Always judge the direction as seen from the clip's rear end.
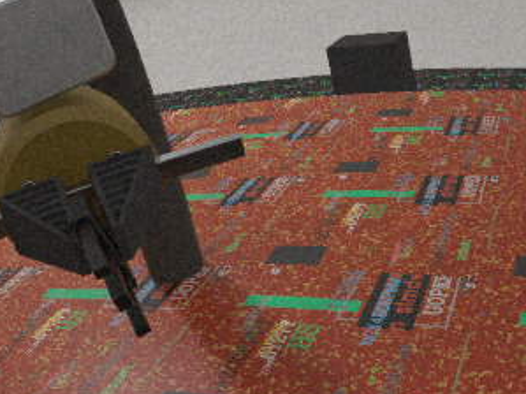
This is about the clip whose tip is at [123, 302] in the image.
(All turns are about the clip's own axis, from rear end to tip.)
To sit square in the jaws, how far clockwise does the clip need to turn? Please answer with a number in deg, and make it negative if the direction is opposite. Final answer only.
-14
